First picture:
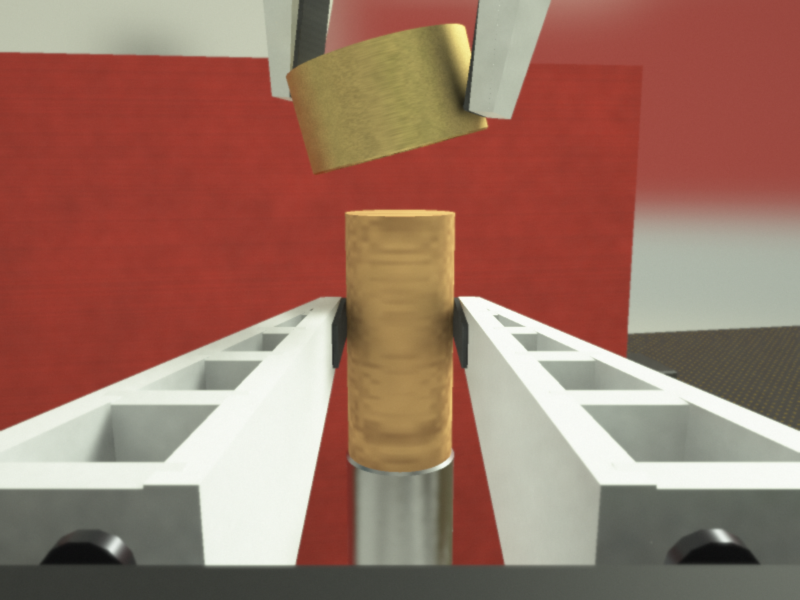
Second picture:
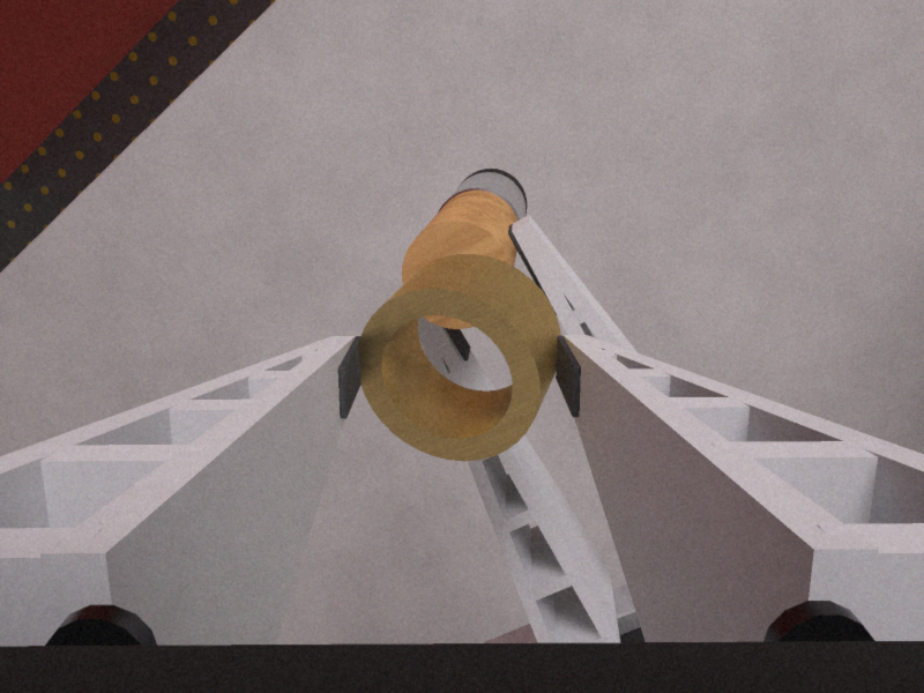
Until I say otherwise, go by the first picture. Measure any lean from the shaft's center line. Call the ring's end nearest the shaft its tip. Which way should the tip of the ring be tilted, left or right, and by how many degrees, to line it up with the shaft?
Left, 15 degrees
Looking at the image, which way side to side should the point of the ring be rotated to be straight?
Left
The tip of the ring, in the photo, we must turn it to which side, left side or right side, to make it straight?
left
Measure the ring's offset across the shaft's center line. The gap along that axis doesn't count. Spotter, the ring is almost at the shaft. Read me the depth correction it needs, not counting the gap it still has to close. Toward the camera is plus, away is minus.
-10 mm
